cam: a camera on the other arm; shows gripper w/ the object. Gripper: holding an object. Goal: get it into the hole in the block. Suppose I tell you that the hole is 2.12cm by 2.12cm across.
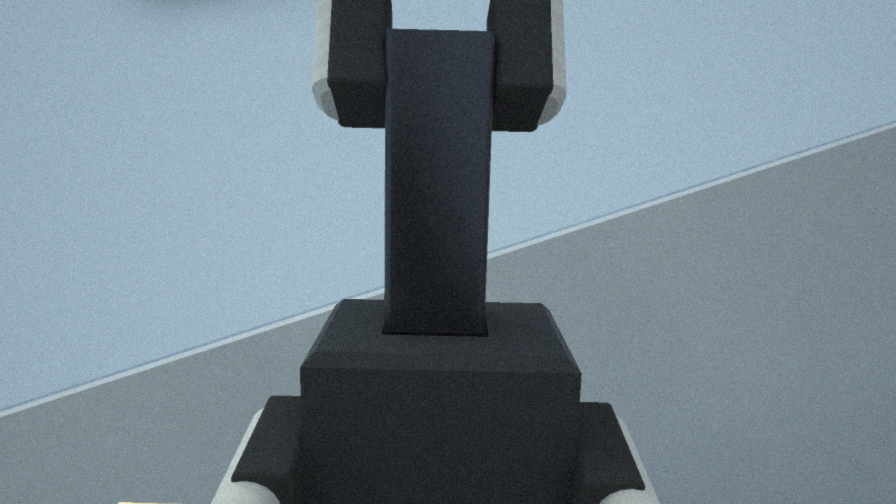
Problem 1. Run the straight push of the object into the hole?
Yes. It's lined up and straight, so slide it straight in.
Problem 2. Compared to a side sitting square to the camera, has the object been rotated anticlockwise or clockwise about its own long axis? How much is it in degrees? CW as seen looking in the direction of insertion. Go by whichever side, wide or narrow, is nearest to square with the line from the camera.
1° clockwise
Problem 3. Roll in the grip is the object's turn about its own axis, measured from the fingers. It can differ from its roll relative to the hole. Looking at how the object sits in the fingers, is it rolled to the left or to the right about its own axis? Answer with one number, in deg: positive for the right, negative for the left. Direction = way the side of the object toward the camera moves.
-2
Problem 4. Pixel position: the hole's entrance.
(435, 319)
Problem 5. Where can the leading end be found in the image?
(435, 317)
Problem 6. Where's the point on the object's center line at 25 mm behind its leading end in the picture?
(437, 199)
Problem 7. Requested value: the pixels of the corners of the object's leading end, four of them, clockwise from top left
(391, 303), (480, 305), (485, 333), (383, 331)
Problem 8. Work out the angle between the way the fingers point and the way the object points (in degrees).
26
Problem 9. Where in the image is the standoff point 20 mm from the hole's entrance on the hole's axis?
(437, 226)
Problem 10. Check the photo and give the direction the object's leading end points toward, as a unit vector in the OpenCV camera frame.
[-0.02, 0.98, 0.21]
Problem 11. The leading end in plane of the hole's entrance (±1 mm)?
yes
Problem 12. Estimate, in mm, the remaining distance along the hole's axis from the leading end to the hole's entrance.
0.5 mm
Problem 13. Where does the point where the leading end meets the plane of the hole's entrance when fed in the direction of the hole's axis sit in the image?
(435, 319)
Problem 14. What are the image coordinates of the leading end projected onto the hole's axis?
(435, 317)
